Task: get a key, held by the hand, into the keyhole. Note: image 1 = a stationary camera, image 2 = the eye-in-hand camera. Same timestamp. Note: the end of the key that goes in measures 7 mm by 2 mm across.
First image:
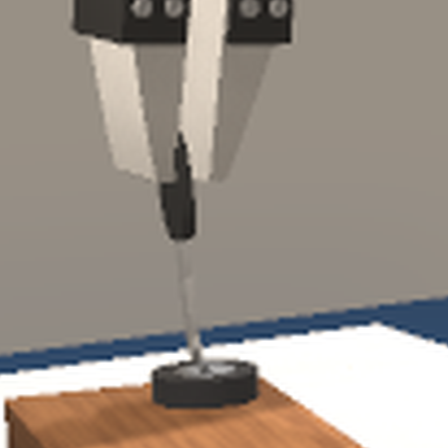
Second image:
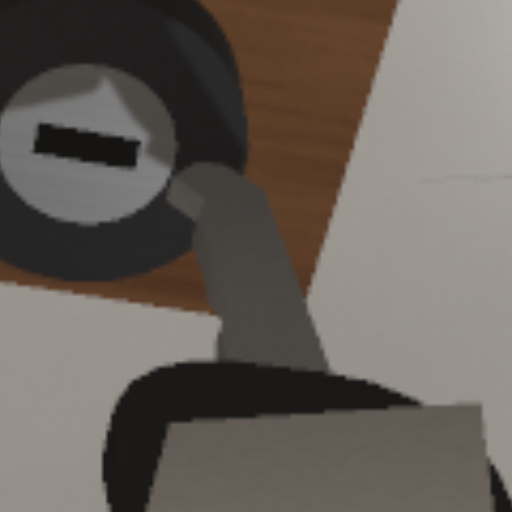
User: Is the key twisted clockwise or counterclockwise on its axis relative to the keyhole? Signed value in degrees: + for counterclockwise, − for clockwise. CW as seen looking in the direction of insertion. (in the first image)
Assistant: -2
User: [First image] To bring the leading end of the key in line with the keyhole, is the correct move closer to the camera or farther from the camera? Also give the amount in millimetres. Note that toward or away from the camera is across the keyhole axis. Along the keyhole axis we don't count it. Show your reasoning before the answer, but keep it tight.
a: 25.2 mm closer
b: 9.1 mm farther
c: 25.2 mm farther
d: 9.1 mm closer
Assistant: The first image: tip at (196, 360), keyhole at (204, 369)
The second image: tip at (208, 175), keyhole at (86, 146)
Let g be the gap along the axis, d the offset away from the first image's camera, and s the offset to the right in the first image
s ≈ -1.7 mm
In the first image it looks 2.1 mm out along the axis: 0.98 g + 0.2 d = 2.1
In the second image it looks 8.9 mm across the axis (right is positive): 0.9 d - 0.44 s = 8.9
Solving: g = 0.3 mm, d = 9.1 mm
=> d
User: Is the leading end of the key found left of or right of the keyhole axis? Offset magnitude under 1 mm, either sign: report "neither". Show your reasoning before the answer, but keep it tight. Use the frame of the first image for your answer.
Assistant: Tip at (196, 360), keyhole at (204, 369)
Gap along the axis ≈ 0.3 mm
Pushed straight in, it lands at (196, 362)
Its miss has a component of 7.8 px left
Scale that way ≈ 4.53 px/mm
Offset = 7.8 / 4.53 = 1.7 mm
=> left
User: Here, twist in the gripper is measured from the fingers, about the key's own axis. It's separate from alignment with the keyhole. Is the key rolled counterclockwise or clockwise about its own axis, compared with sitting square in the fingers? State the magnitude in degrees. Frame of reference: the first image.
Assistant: clockwise, 23°
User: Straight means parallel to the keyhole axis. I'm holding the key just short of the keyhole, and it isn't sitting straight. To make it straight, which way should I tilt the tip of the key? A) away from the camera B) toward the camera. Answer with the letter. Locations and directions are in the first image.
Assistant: A
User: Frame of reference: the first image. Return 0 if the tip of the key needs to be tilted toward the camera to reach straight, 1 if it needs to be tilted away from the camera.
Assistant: 1
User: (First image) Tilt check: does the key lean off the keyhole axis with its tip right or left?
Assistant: right
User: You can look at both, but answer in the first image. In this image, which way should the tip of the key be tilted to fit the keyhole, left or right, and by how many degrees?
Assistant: Left, 4 degrees
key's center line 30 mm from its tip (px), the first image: (180, 226)
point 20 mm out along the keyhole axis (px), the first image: (199, 279)
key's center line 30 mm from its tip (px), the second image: (287, 414)
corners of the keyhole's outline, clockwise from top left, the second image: (38, 121), (141, 140), (134, 170), (32, 152)
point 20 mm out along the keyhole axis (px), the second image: (93, 304)
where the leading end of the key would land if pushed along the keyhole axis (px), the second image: (208, 173)
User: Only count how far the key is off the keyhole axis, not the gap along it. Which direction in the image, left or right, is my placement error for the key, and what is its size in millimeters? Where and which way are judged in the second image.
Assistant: Right, 8.7 mm
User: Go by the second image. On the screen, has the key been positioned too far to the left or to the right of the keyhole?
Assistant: It has been positioned too far to the right.
